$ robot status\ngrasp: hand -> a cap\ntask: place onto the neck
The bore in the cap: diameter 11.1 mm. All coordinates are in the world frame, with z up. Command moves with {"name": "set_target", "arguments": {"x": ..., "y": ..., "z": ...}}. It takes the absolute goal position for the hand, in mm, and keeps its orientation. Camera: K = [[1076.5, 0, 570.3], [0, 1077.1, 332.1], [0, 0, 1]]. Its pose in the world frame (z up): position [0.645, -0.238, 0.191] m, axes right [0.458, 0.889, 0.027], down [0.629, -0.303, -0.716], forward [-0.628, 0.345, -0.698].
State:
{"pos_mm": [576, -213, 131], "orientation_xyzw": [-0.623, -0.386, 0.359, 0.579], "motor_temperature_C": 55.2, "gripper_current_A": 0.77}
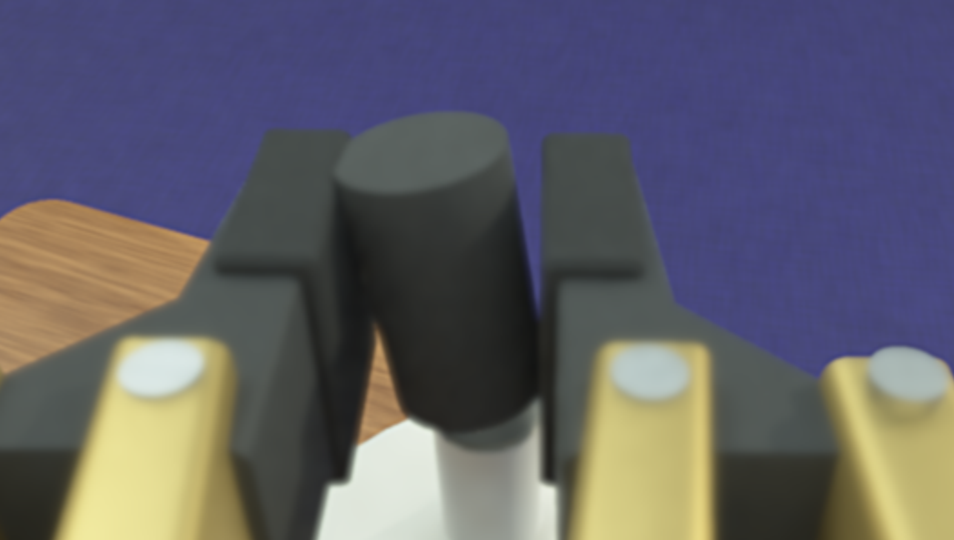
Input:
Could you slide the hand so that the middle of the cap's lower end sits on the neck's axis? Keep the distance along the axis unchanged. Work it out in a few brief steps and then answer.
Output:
Now at [576, -213, 131]
Move by [-1, 2, 0]
x: 576 - 1 = 575
y: -213 + 2 = -211
z: 131 + 0 = 131
=> {"name": "set_target", "arguments": {"x": 575, "y": -211, "z": 131}}
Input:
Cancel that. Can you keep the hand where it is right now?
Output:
{"name": "set_target", "arguments": {"x": 576, "y": -213, "z": 131}}
